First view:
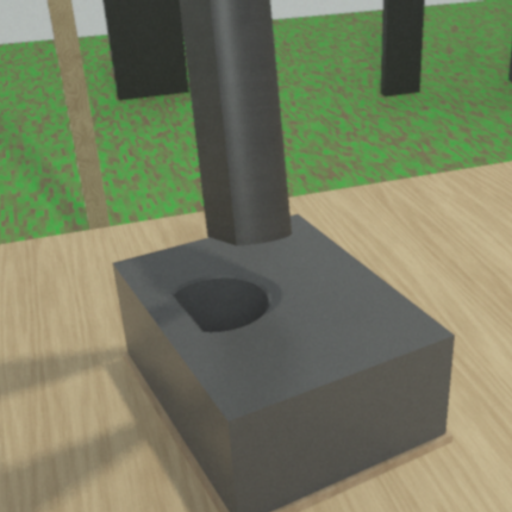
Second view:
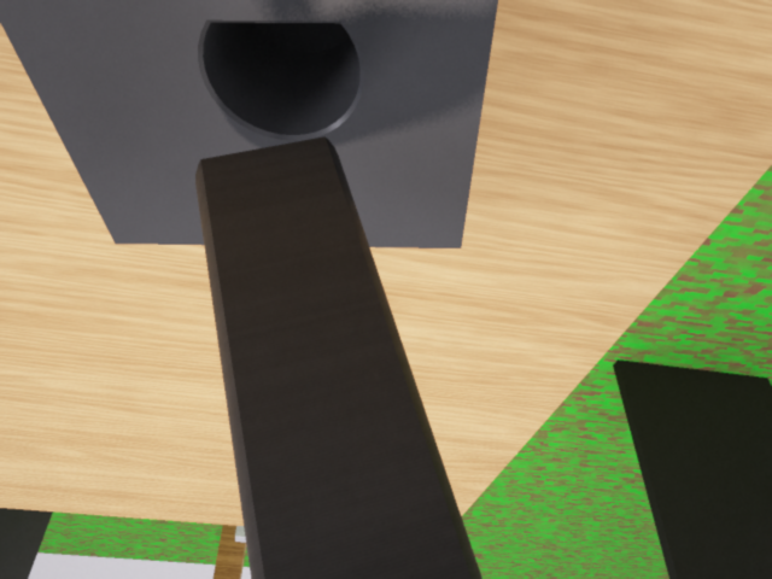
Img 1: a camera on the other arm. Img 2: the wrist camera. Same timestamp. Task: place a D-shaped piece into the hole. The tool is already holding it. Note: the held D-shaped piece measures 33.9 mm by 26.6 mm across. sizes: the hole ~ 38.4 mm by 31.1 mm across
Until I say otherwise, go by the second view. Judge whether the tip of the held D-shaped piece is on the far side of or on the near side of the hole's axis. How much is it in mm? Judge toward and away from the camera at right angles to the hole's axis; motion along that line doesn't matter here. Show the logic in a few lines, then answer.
The second view: tip at (270, 178), hole at (281, 72)
The first view: tip at (245, 237), hole at (217, 301)
Let g be the gap along the axis, d the offset away from the second view's camera, and s the offset to the right in the second view
s ≈ 2.9 mm
In the second view it looks 23.6 mm out along the axis: 0.53 g + 0.85 d - 0.02 s = 23.6
In the first view it looks 22.6 mm out along the axis: 0.85 g + 0.02 d + 0.53 s = 22.6
Solving: g = 24.5 mm, d = 12.6 mm
Answer: far side, 12.6 mm
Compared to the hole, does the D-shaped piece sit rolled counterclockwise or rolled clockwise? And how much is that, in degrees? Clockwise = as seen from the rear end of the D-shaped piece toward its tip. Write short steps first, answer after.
Across its tip, its midline runs from (198, 192) to (340, 165)
Matched to the hole, that would run from (198, 192) to (340, 165)
So it's rolled about 0°
Answer: 0°
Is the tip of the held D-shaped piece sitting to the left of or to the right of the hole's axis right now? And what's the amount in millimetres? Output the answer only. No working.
right, 2.9 mm
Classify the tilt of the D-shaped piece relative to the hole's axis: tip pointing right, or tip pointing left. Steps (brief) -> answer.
Tip at (270, 178)
50 mm back along its center line: (314, 363)
If it were straight, that would be at (231, 359)
The difference has a component of 83.0 px right
At about 5.44 px/mm, that's 83.0 / 5.44 = 15.3 mm
Its rear end leans asin(15.3 / 50) = 18° that way, so its tip points left
Answer: left
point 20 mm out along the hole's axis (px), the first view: (213, 255)
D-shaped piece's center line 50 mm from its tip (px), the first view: (231, 96)
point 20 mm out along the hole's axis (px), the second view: (270, 120)
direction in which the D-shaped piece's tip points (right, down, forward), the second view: [-0.27, -0.80, 0.54]
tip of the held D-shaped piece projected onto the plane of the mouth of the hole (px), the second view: (283, 117)
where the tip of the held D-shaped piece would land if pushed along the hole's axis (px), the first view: (249, 293)
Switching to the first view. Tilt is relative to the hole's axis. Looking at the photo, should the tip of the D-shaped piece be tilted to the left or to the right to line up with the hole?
To the left.
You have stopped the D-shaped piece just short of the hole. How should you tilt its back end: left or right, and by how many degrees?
Right, 2°
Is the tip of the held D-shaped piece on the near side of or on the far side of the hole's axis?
far side
